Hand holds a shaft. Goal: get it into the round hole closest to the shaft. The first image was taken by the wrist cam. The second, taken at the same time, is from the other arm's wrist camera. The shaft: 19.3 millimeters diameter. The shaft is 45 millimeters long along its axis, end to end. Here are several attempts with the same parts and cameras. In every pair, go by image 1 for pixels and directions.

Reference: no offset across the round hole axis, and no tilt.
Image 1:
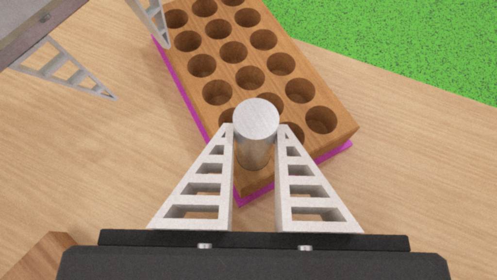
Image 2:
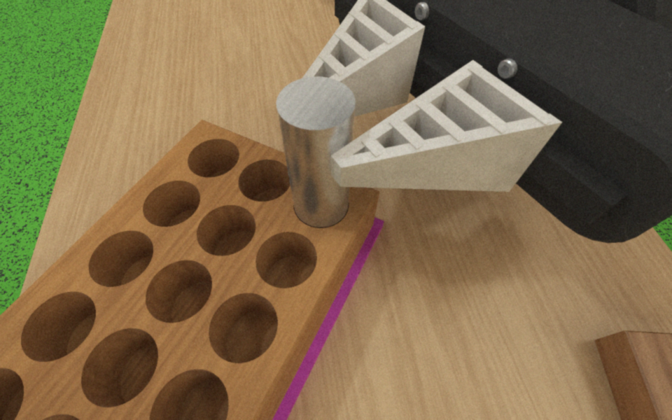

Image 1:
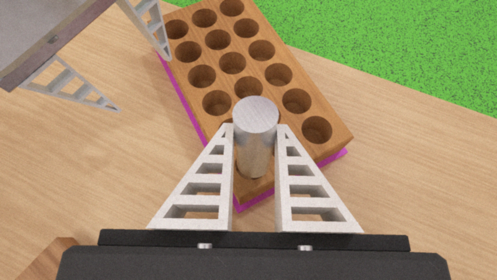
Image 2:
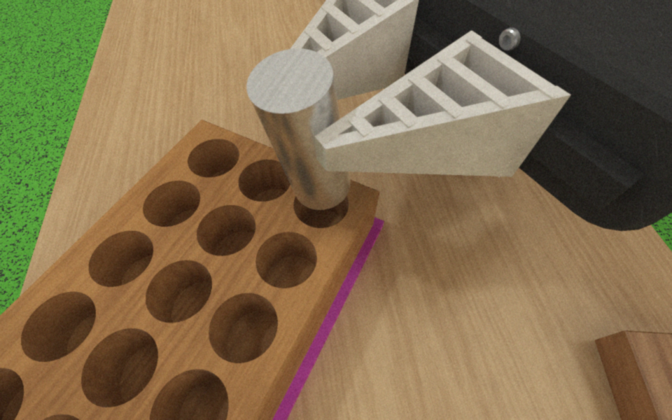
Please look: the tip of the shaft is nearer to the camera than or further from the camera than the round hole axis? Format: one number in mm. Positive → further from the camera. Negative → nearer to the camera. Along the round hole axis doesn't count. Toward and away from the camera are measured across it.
-1.4

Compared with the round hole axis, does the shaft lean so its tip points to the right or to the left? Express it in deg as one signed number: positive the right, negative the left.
1

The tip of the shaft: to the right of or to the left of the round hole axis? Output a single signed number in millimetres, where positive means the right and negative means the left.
1.4

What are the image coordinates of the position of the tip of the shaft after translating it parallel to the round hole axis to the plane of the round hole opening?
(253,166)

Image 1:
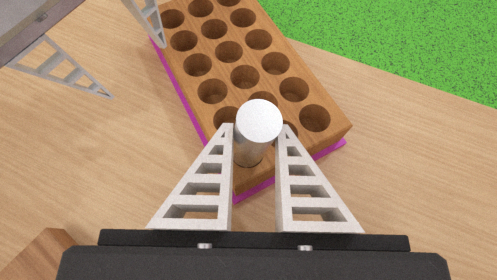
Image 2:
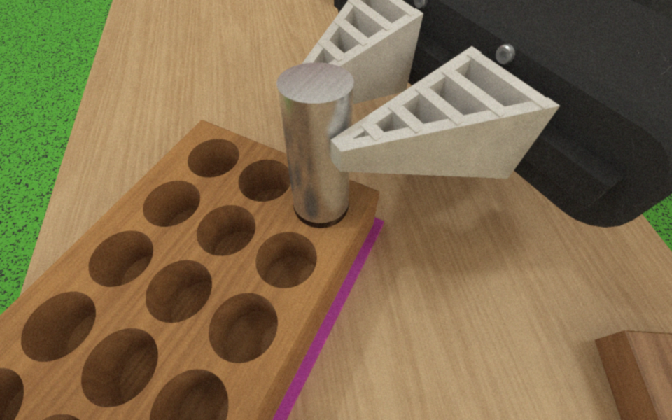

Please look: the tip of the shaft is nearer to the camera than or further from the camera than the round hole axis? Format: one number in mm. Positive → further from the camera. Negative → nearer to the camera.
0.1

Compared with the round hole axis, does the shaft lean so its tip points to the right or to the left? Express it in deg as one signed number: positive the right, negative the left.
-6

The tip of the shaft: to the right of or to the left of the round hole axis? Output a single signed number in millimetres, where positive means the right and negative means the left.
-0.1

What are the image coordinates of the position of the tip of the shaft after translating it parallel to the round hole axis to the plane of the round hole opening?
(247,151)

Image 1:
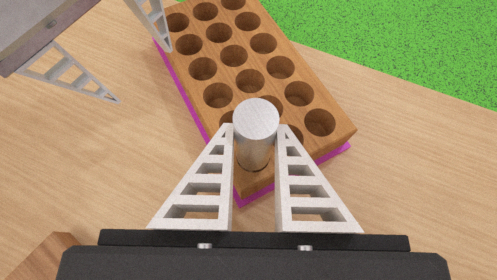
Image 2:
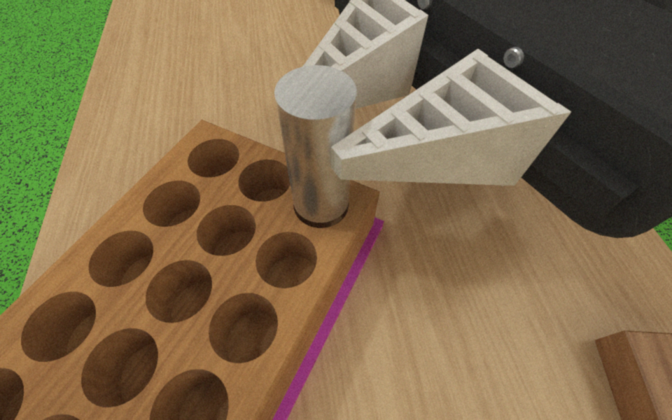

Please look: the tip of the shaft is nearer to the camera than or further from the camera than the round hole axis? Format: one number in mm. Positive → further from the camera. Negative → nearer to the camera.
0.0

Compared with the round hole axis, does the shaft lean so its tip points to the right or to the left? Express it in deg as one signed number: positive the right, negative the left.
0

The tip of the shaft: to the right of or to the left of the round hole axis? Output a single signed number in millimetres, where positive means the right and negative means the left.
-0.1

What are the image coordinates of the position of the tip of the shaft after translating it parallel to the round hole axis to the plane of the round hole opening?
(253,156)
